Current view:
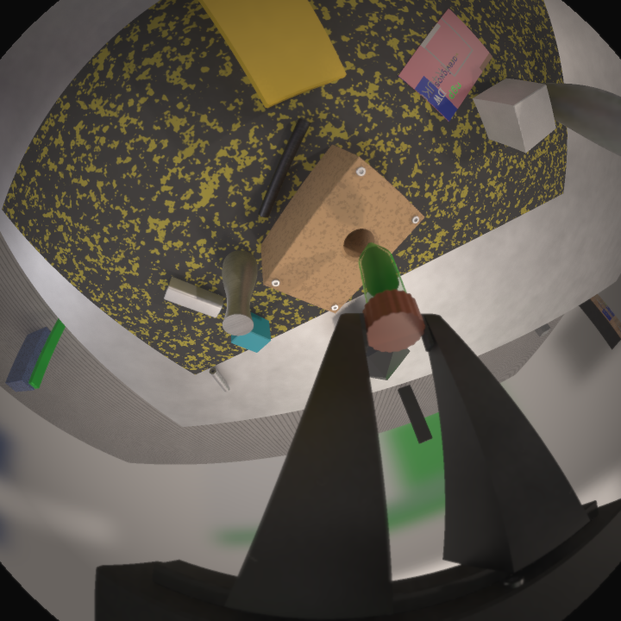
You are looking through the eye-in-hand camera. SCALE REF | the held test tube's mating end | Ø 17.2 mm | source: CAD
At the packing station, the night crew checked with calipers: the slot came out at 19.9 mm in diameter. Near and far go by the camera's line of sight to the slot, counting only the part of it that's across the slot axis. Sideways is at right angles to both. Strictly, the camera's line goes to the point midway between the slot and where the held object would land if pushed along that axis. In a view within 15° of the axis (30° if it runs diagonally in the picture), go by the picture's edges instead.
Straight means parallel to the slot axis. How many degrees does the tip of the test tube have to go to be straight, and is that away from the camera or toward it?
9°, toward the camera
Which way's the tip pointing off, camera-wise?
Away from the camera.
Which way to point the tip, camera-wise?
Toward the camera.
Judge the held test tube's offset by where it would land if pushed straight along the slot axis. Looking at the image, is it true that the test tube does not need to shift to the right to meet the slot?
Yes
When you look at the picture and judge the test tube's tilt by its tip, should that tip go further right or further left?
The tip should go further left.
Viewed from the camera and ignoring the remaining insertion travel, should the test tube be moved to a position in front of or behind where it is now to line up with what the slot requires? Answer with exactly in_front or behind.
behind
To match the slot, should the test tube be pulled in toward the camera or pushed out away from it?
Pushed out
